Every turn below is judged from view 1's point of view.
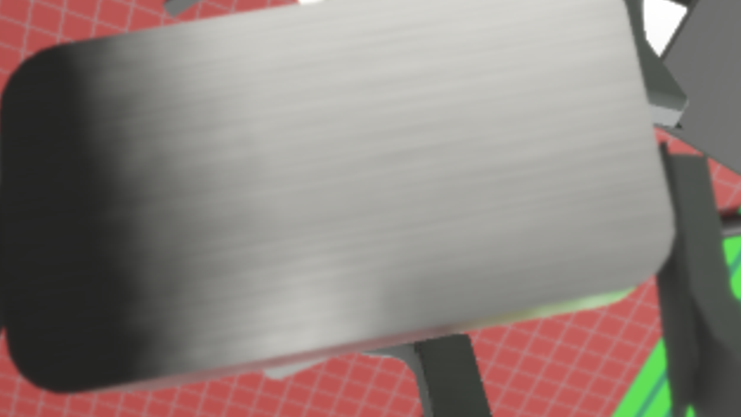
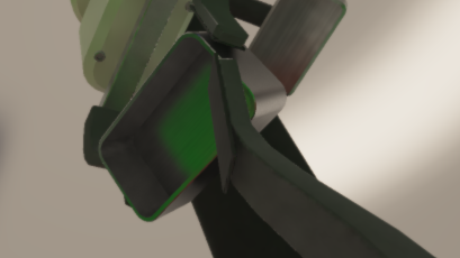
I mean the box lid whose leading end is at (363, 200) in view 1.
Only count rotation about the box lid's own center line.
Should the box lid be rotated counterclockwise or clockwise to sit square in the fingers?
Clockwise
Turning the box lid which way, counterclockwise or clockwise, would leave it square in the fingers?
Clockwise
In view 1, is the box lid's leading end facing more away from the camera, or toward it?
Away
